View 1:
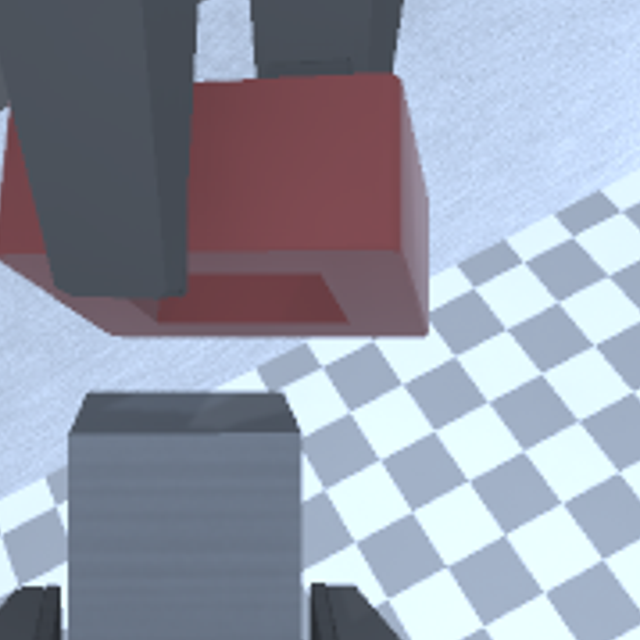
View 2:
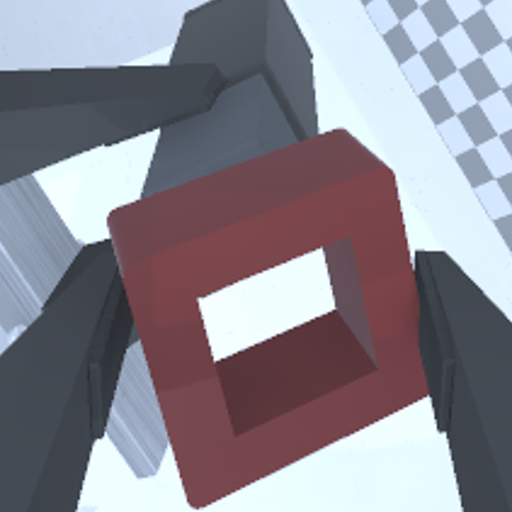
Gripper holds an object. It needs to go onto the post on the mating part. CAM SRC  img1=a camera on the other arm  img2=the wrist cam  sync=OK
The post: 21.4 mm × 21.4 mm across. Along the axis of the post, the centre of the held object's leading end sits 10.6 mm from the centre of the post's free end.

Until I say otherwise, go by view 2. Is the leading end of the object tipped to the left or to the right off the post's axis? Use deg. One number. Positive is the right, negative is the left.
-18
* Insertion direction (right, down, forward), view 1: [0.00, 1.00, -0.01]
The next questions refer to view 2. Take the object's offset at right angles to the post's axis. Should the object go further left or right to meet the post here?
left
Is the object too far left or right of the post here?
right
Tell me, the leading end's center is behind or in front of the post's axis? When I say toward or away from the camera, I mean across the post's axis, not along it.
Behind
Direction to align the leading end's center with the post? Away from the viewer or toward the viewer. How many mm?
2.3 mm toward
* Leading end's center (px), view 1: (230, 300)
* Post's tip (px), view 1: (185, 410)
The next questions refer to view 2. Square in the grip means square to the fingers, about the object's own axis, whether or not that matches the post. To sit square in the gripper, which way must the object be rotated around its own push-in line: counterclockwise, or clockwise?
It must be rotated clockwise, by 14 degrees.
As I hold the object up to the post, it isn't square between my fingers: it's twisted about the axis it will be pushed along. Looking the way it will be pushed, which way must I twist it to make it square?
Clockwise
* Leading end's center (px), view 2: (258, 276)
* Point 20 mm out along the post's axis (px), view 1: (184, 211)
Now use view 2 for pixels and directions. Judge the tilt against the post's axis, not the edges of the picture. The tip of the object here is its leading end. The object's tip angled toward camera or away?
away
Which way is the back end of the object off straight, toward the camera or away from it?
Toward the camera, by 7°.
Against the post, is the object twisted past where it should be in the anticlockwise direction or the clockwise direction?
clockwise
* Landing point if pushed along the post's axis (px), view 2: (259, 237)
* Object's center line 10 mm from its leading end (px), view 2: (278, 310)
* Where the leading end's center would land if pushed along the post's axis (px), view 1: (231, 404)
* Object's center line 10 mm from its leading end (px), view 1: (234, 208)
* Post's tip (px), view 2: (228, 223)
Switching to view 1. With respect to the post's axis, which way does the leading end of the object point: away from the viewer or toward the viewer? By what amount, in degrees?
19° toward
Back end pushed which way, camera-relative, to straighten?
Toward the camera.
